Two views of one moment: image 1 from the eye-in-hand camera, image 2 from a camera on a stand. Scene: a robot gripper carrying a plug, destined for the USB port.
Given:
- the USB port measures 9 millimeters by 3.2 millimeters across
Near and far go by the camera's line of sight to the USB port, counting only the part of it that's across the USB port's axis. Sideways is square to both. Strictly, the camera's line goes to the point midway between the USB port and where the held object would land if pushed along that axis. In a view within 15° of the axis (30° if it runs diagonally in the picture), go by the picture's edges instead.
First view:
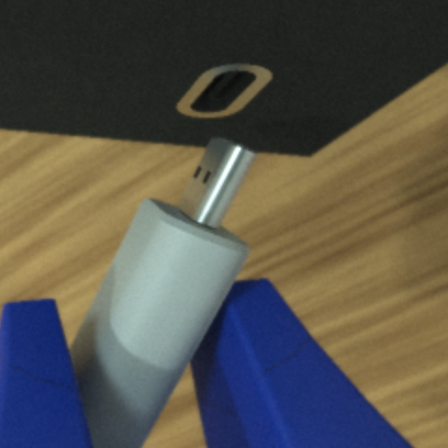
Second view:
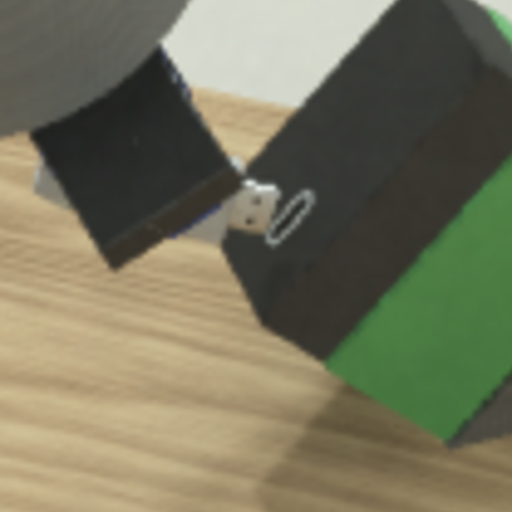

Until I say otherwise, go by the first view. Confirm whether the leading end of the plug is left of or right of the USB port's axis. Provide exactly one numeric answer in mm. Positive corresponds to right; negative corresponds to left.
1.4
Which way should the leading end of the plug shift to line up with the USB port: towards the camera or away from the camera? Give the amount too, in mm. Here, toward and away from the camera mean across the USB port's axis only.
0.8 mm towards
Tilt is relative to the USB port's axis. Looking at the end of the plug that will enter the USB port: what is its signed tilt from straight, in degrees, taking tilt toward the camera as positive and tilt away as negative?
19°
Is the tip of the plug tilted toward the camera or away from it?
toward
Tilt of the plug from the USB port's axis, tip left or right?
right
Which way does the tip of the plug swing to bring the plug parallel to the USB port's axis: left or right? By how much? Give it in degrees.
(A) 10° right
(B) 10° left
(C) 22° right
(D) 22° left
D
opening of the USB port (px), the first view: [221, 92]
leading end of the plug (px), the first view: [235, 143]
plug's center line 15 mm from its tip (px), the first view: [152, 301]
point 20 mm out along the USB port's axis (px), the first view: [200, 324]
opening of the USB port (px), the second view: [289, 218]
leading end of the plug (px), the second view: [272, 212]
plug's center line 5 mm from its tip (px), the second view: [243, 205]
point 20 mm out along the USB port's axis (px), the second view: [200, 161]
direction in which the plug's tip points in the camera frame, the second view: [0.93, 0.25, 0.28]
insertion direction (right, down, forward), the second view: [0.63, 0.49, 0.60]
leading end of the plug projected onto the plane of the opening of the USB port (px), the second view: [291, 224]
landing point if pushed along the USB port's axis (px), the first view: [239, 95]
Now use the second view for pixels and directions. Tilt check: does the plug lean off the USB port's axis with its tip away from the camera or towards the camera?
towards
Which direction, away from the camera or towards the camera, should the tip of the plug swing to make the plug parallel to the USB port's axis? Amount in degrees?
22° away
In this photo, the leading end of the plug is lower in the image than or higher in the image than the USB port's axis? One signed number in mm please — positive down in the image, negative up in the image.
0.8
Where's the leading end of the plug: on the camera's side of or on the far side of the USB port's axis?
camera's side
